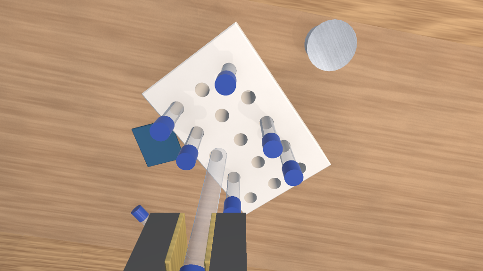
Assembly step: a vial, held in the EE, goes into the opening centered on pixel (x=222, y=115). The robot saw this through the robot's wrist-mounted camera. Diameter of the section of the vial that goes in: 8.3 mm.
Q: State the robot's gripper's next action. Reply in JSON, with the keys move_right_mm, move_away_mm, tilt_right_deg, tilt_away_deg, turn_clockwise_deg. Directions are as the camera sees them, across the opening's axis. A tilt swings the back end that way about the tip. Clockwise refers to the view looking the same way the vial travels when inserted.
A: {"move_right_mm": -2.3, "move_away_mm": -7.5, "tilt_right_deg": 1, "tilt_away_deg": -15, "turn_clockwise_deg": 0}

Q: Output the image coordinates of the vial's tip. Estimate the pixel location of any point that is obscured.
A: (219, 153)

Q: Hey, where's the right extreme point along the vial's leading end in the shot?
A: (226, 154)

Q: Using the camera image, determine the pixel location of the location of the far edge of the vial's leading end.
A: (218, 158)

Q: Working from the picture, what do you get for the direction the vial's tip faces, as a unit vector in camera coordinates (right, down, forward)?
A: [0.08, -0.59, 0.80]

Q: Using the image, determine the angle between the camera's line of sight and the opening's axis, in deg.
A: 18°

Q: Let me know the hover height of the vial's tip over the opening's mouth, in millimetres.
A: 39.5 mm

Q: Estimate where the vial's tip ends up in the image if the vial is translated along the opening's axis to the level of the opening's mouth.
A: (223, 127)
